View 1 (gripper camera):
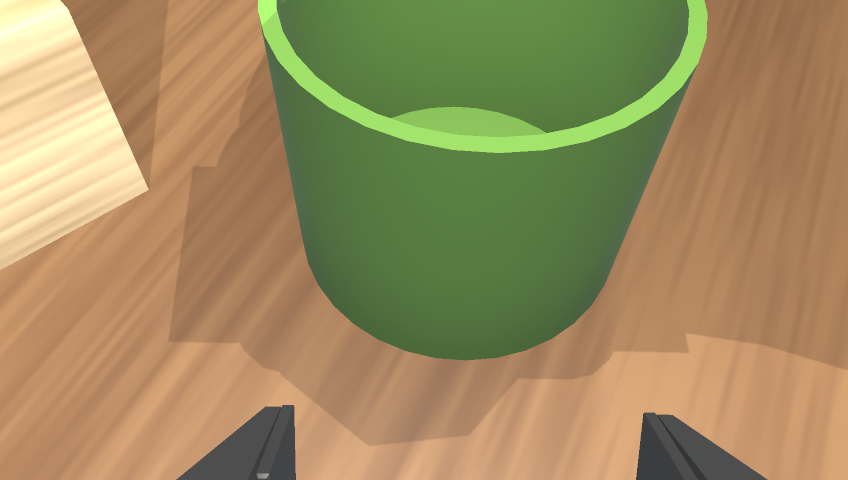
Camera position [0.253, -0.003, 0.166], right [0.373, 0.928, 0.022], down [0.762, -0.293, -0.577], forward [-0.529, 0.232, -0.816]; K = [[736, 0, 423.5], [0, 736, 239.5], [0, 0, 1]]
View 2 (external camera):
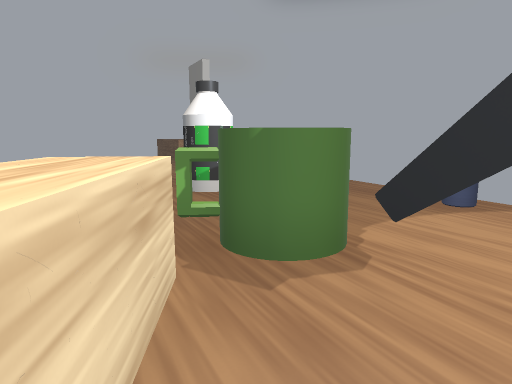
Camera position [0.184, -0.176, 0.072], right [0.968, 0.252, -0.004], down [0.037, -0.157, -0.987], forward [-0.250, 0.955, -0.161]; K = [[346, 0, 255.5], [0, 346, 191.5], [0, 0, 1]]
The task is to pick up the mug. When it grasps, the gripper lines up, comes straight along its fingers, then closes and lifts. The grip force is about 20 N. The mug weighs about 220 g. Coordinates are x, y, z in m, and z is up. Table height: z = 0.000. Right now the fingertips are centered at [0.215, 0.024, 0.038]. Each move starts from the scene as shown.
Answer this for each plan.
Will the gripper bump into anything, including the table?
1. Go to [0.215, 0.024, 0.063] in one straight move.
No
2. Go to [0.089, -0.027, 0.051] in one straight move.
Yes
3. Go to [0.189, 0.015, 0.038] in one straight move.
No
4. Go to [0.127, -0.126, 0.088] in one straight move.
No
